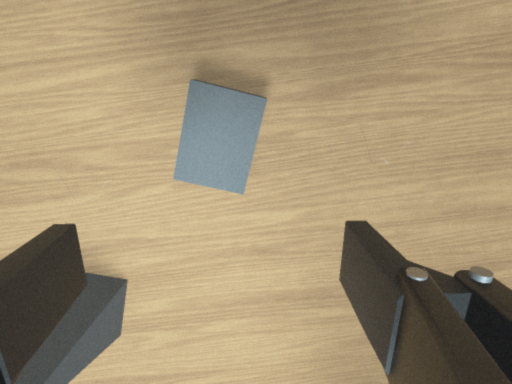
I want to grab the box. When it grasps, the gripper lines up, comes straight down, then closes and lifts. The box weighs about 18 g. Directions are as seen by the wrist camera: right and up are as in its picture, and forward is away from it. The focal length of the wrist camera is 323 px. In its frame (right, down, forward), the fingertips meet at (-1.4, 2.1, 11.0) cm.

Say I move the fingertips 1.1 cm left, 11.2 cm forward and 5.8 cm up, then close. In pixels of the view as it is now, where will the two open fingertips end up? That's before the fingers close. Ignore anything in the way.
(154, 137) and (283, 137)

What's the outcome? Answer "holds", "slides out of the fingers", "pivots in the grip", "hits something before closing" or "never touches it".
holds
